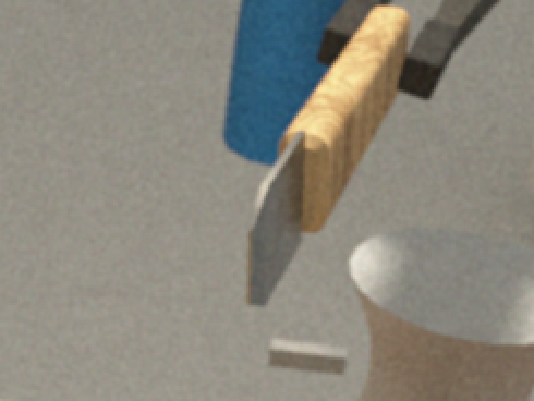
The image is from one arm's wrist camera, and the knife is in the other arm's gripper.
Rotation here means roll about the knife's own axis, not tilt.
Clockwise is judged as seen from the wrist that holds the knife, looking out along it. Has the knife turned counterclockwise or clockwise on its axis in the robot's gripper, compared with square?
Clockwise
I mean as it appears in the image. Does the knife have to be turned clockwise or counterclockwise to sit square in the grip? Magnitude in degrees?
13 degrees clockwise
